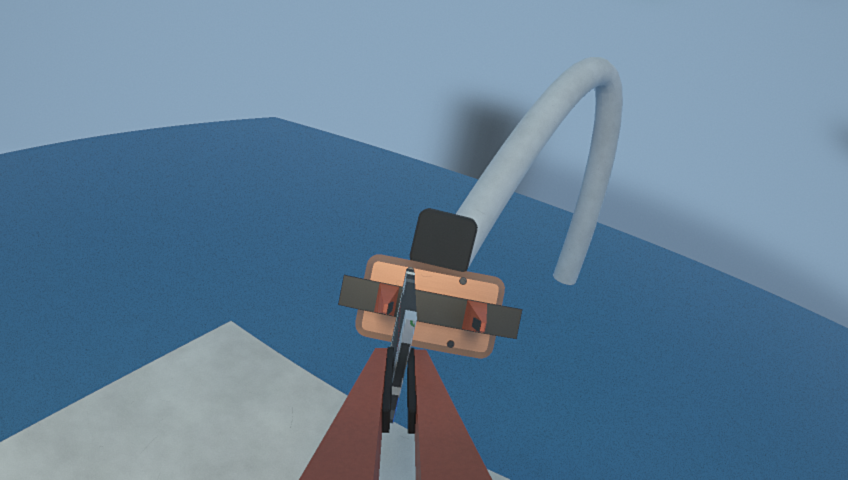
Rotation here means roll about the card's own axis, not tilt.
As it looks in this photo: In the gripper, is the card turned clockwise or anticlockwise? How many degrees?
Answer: clockwise, 9.2°
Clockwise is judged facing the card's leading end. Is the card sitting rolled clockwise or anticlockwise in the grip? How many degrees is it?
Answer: anticlockwise, 9.2°
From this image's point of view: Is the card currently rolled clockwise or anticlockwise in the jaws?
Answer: clockwise
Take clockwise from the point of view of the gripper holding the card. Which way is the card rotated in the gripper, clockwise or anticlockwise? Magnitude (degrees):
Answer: clockwise, 9.2°
